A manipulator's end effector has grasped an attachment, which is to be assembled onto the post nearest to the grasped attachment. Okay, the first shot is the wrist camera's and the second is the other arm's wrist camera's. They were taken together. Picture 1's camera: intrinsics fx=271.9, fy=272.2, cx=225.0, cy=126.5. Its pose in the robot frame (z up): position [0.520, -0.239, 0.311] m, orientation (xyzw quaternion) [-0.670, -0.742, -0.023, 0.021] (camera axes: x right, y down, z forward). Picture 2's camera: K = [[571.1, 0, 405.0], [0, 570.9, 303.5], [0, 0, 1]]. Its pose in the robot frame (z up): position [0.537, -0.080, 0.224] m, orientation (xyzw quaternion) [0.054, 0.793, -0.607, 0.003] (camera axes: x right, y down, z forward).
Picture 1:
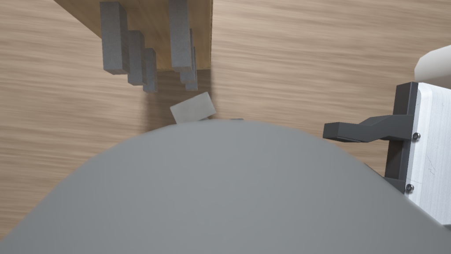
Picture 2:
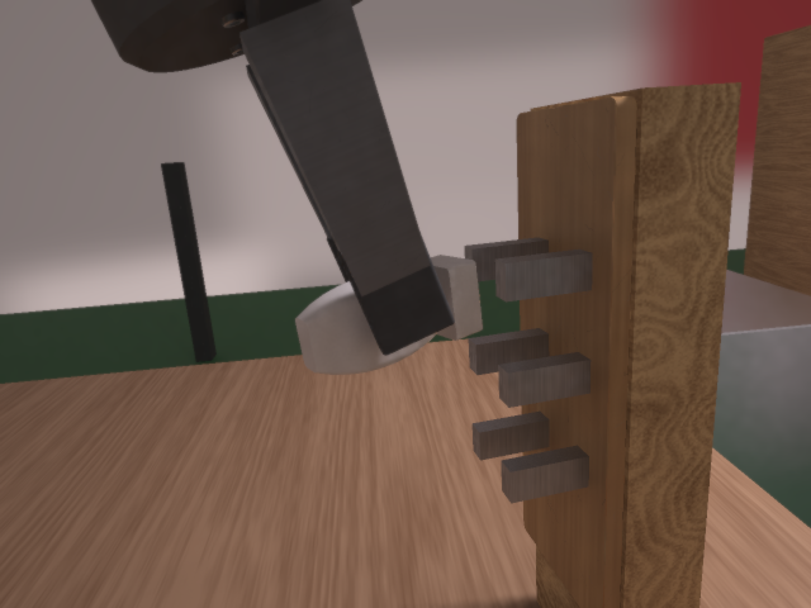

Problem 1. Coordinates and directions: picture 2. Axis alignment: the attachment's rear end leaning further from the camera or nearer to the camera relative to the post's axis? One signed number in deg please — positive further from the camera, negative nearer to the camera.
-19
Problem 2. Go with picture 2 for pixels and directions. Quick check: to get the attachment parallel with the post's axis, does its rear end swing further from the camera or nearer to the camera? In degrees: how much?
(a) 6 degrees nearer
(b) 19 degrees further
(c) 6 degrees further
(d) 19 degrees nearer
b
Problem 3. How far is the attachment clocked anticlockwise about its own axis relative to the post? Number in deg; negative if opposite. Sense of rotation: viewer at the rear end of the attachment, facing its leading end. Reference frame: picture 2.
0
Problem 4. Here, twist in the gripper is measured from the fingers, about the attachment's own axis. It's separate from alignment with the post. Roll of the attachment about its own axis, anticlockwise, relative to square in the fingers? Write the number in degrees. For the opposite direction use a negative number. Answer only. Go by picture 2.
-1
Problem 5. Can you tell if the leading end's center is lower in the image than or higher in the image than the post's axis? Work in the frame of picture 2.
lower
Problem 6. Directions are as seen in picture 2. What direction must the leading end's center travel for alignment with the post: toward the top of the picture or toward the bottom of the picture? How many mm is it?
up, 1.9 mm
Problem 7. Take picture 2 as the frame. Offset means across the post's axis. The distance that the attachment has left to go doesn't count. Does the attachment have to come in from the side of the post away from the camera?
No
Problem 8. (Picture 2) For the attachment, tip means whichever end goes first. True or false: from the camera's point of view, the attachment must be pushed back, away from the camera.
True
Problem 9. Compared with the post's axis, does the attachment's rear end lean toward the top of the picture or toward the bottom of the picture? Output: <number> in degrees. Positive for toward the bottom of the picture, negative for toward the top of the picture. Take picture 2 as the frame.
9
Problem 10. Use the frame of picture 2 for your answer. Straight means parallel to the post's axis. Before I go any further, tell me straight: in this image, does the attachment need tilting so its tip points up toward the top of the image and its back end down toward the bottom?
No
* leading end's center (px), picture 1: x=189, y=99
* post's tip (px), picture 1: x=182, y=69
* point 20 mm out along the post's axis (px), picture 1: x=184, y=112
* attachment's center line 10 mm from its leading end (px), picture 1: x=198, y=118
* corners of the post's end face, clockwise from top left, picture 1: x=171, y=67, x=190, y=66, x=191, y=71, x=175, y=72
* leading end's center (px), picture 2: x=460, y=291
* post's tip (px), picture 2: x=500, y=280
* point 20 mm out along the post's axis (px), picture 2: x=440, y=288
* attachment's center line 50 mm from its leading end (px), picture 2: x=314, y=342
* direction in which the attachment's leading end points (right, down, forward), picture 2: [0.82, -0.28, 0.50]
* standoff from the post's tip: 14.2 mm
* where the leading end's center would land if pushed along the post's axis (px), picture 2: x=503, y=286
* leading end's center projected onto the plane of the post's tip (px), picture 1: x=188, y=69
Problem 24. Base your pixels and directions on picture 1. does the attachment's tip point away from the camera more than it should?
no
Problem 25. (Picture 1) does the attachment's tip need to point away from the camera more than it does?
yes
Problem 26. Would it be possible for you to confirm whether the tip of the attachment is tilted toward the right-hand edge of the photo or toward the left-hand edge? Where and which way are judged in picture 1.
It is tilted toward the left-hand edge.
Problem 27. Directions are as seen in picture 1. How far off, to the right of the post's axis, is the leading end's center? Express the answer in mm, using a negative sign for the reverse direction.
2.6
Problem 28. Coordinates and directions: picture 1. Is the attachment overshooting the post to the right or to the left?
right
